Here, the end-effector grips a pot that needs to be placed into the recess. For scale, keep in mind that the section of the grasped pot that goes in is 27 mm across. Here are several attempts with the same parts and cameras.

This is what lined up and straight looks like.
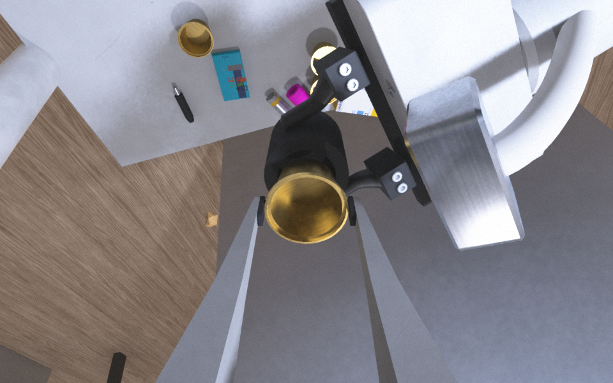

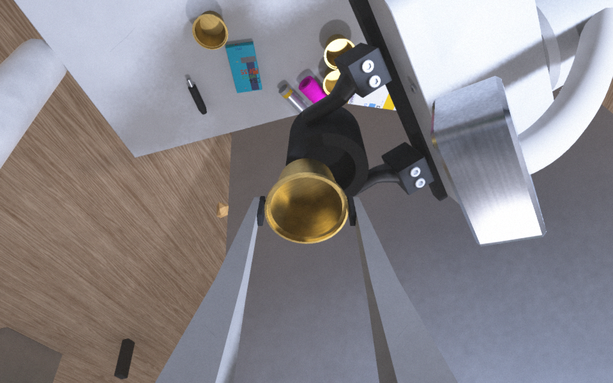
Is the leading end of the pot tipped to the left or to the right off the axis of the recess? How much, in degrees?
1.0° left
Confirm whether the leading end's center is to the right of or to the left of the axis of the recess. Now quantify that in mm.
10 mm left
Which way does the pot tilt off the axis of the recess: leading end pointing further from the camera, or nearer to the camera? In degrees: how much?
1.4° further
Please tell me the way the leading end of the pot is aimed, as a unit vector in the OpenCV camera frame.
[0.00, -0.53, 0.85]

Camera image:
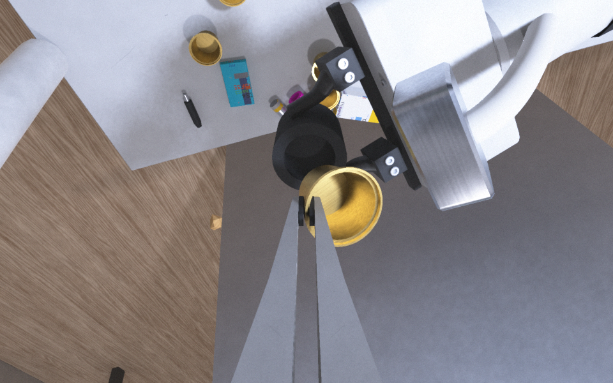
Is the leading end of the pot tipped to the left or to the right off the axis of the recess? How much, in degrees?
19.0° left
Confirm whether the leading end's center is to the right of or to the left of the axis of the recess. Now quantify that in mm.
7 mm right
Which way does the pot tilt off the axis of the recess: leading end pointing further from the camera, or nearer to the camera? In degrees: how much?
9.7° further
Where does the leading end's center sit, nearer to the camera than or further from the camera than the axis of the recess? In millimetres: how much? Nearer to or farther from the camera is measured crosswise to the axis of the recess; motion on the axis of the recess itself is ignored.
2 mm further
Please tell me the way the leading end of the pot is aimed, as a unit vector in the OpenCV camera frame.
[-0.32, -0.30, 0.90]
